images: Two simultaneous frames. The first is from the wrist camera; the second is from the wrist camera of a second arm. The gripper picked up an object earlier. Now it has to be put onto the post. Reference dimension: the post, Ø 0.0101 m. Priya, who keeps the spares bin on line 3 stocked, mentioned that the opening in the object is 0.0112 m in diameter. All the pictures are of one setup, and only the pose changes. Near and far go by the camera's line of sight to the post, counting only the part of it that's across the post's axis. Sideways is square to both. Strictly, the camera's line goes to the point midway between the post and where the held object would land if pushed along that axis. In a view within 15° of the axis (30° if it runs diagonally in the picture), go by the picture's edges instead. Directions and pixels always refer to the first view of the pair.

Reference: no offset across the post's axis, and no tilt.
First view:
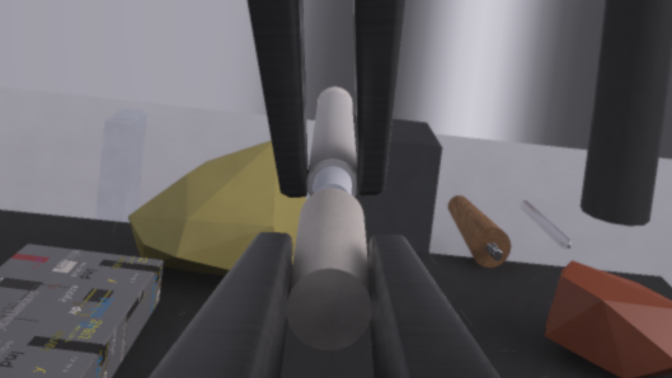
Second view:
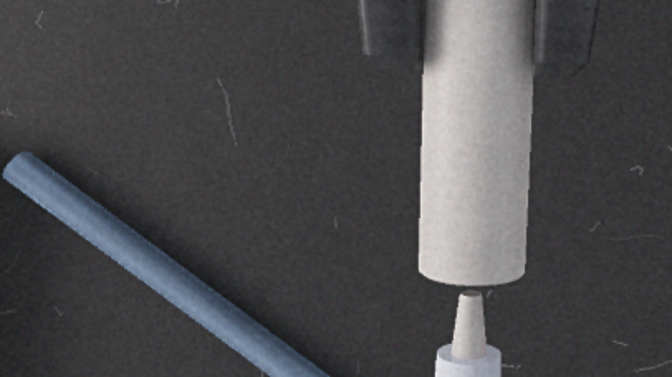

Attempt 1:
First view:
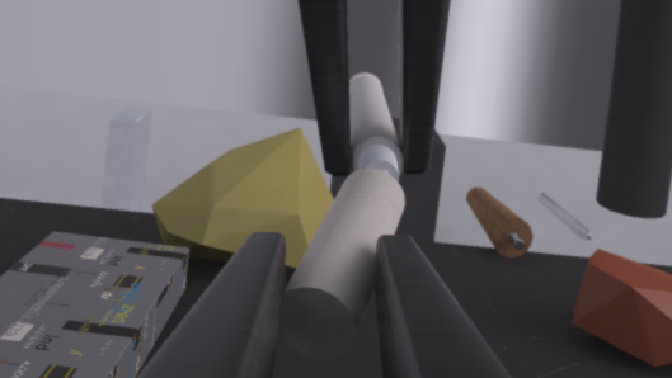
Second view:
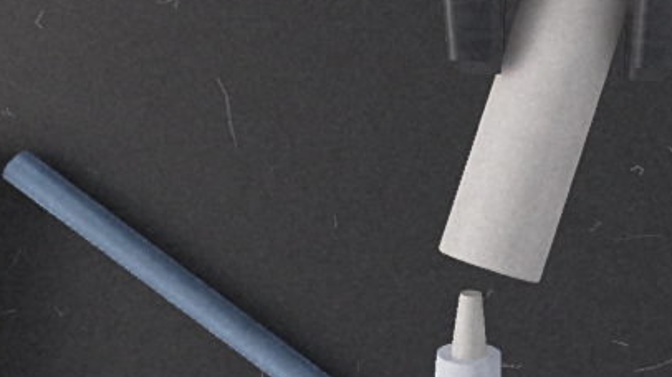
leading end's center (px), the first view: (373, 196)
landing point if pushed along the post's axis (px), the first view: (372, 191)

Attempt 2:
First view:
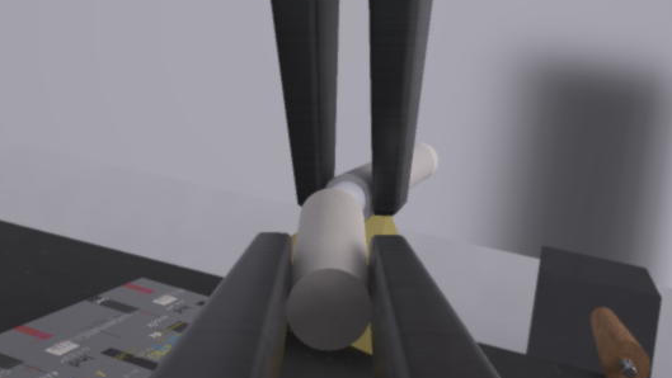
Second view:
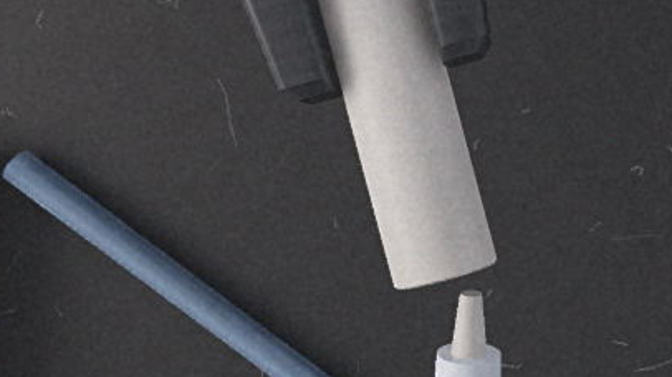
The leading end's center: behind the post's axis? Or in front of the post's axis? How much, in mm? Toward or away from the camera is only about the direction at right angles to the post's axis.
in front, 2.8 mm
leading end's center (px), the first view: (331, 219)
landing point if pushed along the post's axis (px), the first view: (334, 217)

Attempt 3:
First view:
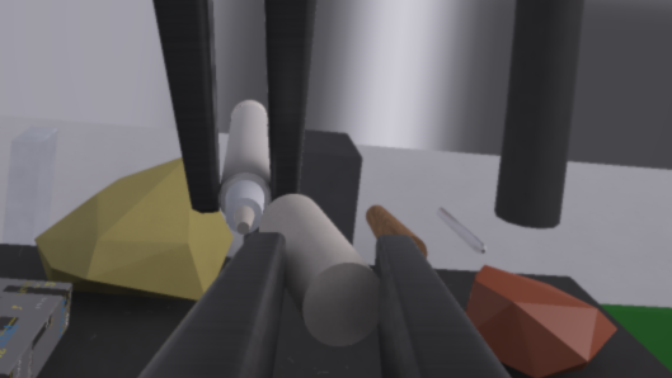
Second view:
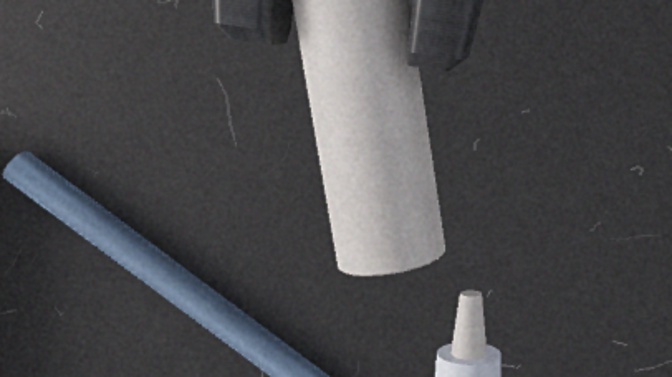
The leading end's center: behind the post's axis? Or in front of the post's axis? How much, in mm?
in front, 1.7 mm
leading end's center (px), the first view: (291, 225)
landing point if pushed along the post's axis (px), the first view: (290, 217)

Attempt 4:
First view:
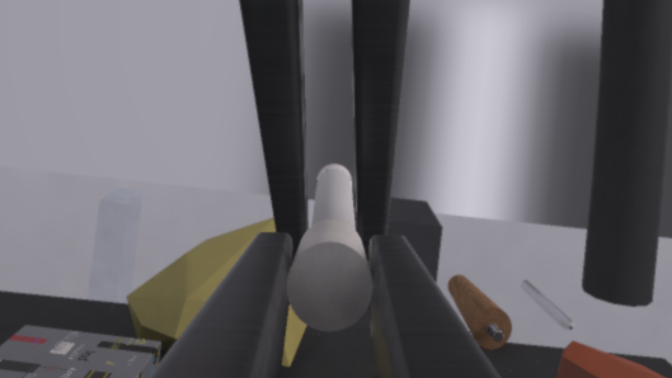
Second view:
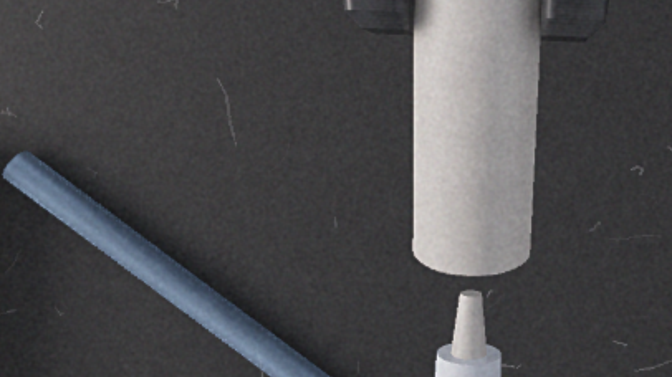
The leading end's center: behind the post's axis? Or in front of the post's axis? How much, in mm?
in front, 11.5 mm
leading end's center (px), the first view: (331, 252)
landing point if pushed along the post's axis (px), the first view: (331, 241)

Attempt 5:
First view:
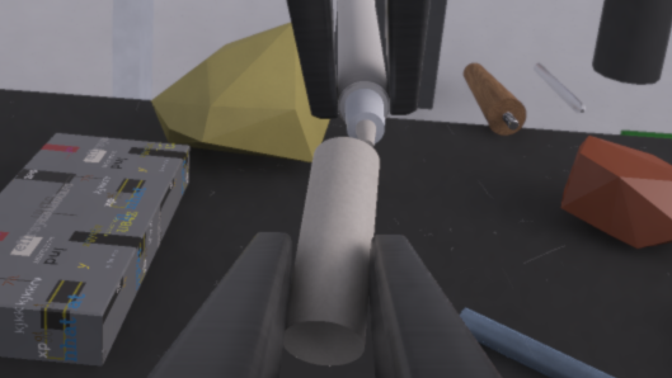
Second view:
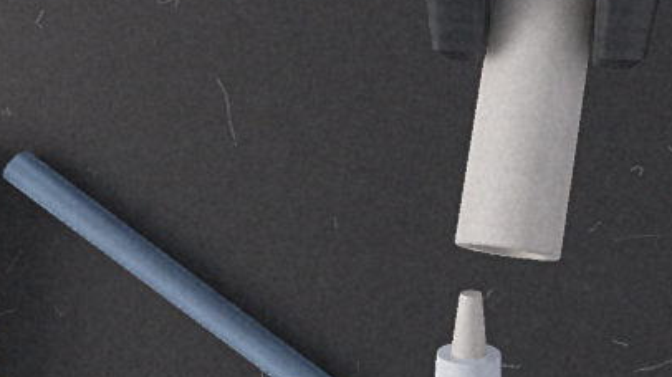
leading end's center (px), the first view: (346, 159)
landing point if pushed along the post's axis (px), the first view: (346, 146)
